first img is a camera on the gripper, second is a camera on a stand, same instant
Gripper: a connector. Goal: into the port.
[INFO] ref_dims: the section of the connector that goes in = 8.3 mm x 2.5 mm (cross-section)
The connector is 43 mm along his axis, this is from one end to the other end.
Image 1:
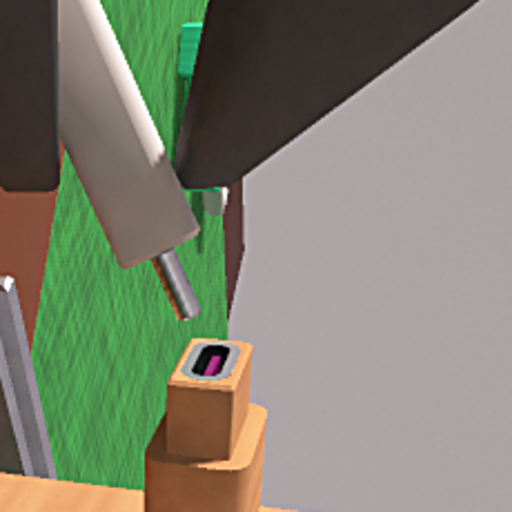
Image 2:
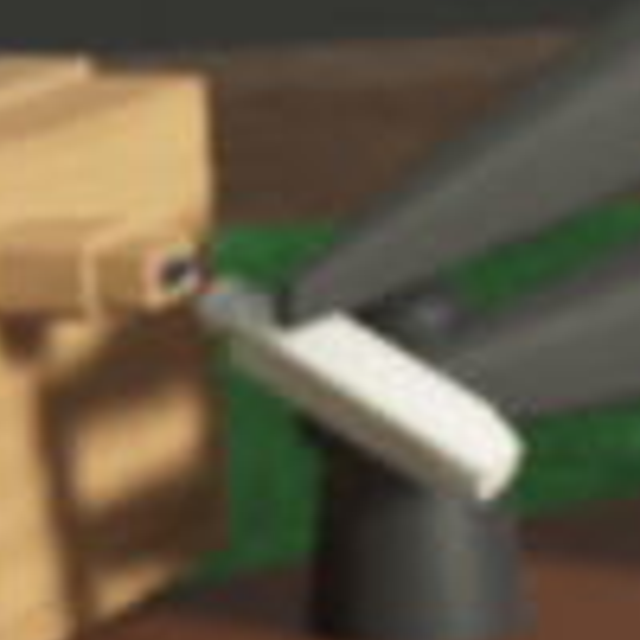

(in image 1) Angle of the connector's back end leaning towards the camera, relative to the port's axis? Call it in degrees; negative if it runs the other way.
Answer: -11
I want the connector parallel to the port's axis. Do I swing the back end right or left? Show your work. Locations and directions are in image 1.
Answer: Tip at (188, 313)
20 mm back along its center line: (104, 126)
If it were straight, that would be at (196, 107)
The difference has a component of 93.6 px left
At about 10.6 px/mm, that's 93.6 / 10.6 = 8.8 mm
Its back end leans asin(8.8 / 20) = 26° that way, so its tip points right
=> right
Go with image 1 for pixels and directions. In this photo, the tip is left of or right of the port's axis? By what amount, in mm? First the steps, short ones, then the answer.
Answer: Tip at (188, 313), port at (211, 360)
Gap along the axis ≈ 4.8 mm
Pushed straight in, it lands at (187, 358)
Its miss has a component of 24.5 px left
Scale that way ≈ 9.87 px/mm
Offset = 24.5 / 9.87 = 2.5 mm
=> left, 2.5 mm
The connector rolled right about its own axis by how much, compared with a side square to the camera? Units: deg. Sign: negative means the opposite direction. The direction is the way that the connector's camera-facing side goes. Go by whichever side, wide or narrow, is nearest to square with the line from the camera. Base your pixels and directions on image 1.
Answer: 1
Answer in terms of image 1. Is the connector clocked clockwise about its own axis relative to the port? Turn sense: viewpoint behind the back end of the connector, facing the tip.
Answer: no
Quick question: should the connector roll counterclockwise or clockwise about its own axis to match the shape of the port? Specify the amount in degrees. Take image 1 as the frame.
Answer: clockwise, 17°
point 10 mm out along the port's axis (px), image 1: (216, 265)
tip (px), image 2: (210, 293)
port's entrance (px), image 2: (173, 272)
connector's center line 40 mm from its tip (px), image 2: (475, 458)
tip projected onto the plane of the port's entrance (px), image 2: (174, 292)
